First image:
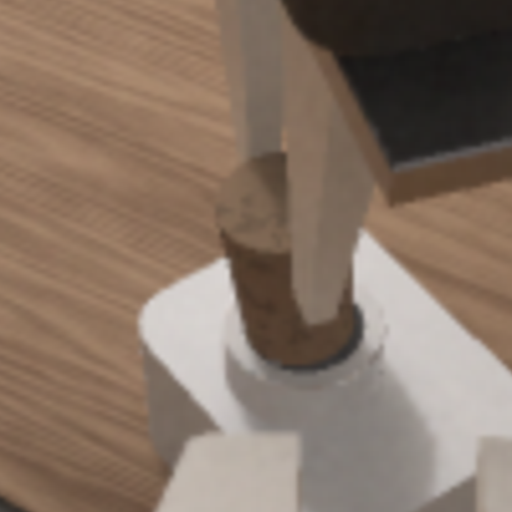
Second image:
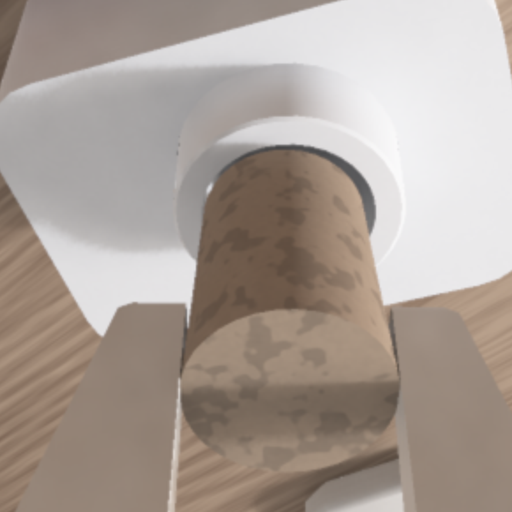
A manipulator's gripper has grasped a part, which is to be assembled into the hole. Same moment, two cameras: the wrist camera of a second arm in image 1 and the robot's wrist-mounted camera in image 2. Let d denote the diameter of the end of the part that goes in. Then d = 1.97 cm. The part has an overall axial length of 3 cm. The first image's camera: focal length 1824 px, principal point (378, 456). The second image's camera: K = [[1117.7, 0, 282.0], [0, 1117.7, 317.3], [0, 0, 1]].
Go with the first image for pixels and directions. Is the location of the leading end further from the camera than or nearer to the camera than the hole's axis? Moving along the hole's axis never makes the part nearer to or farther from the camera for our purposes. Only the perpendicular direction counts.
nearer
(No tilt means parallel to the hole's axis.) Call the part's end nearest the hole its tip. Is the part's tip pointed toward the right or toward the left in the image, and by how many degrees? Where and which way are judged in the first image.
Toward the right, 5°
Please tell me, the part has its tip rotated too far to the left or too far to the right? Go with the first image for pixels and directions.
Too far to the right.
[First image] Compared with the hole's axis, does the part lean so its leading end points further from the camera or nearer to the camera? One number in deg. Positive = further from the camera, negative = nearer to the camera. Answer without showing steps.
1
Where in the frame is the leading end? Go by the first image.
(298, 321)
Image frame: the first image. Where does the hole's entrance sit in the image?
(304, 324)
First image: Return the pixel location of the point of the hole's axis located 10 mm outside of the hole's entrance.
(304, 285)
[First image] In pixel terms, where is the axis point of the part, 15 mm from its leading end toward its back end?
(291, 262)
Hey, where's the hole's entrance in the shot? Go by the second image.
(289, 215)
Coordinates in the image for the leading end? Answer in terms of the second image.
(283, 219)
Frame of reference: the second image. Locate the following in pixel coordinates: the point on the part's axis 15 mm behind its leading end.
(286, 299)
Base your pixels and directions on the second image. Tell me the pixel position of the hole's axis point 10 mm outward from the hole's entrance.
(289, 273)
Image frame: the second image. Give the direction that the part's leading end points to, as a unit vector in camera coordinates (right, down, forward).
[-0.02, -0.63, 0.78]
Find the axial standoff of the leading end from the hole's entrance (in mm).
2.2
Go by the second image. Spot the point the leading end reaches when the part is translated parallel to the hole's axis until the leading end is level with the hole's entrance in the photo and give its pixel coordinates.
(283, 207)
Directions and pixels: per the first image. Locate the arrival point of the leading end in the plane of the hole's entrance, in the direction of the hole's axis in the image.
(298, 329)
